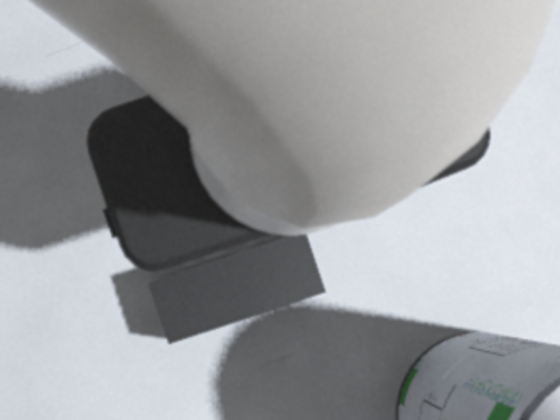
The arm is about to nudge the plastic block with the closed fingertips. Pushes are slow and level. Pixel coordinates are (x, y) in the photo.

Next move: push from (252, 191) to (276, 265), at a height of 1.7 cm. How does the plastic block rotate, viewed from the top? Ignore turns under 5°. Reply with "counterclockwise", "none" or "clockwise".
clockwise
